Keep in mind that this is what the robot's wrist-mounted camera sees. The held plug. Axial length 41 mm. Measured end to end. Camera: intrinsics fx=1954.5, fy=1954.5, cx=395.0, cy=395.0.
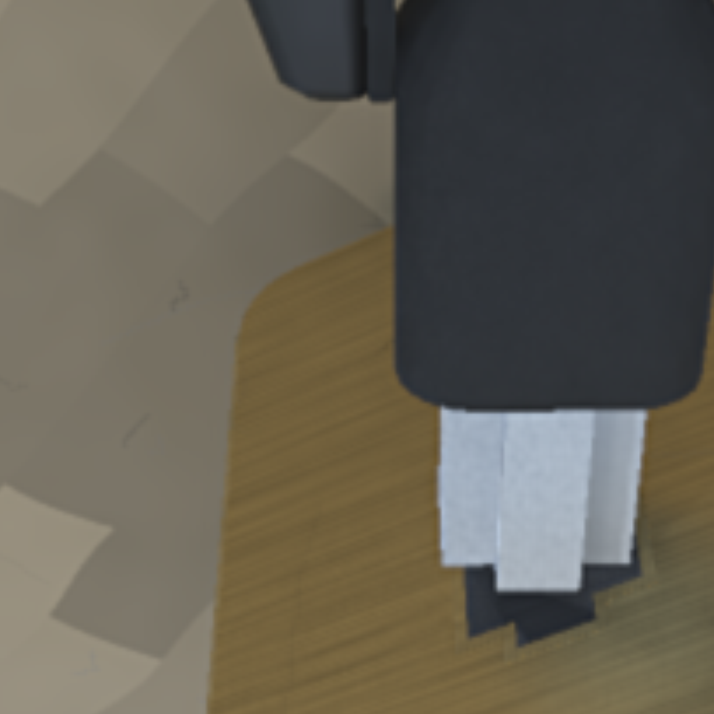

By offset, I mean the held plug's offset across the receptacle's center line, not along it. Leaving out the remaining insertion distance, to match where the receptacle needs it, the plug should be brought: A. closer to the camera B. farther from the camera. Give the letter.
A
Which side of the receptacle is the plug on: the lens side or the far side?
the far side
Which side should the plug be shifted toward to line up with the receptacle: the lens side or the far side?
the lens side
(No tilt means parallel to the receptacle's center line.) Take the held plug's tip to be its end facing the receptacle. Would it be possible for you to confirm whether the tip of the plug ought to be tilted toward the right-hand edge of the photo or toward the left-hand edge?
It ought to be tilted toward the right-hand edge.
